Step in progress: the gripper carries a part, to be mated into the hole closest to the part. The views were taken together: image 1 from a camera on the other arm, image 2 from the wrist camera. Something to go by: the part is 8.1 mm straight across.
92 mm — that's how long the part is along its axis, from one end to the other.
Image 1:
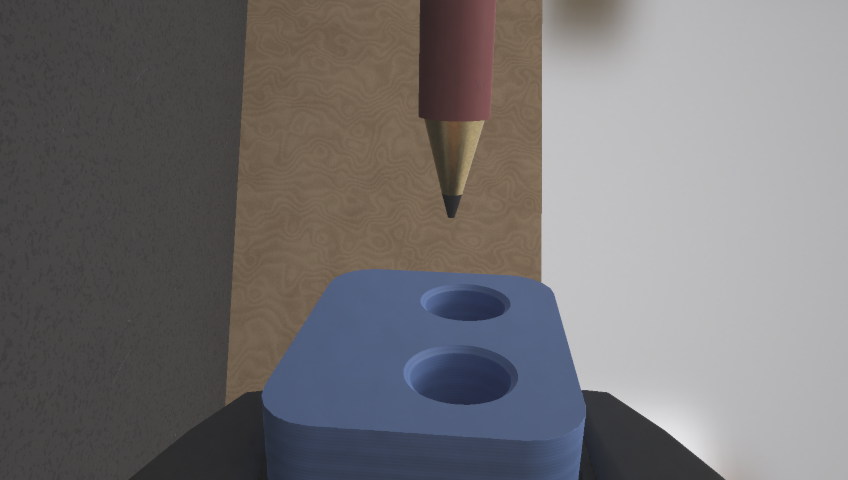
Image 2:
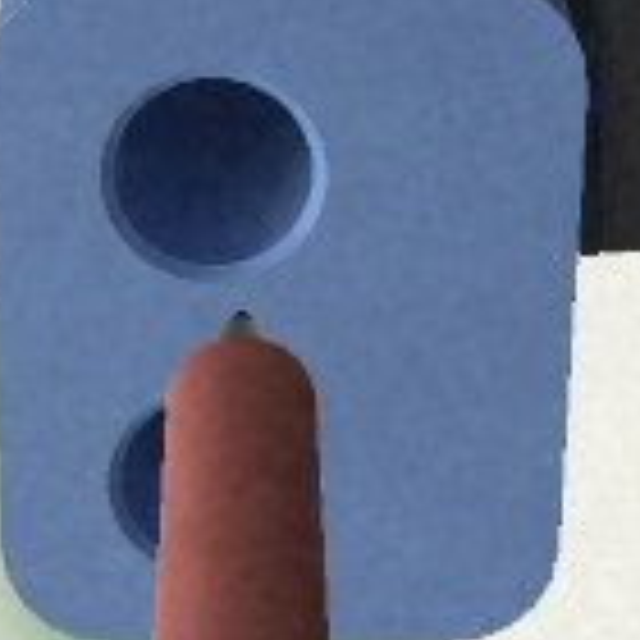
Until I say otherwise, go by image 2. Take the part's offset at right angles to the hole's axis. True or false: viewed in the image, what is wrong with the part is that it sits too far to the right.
True
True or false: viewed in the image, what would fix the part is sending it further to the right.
False
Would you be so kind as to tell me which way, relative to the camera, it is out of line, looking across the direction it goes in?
Away from the camera
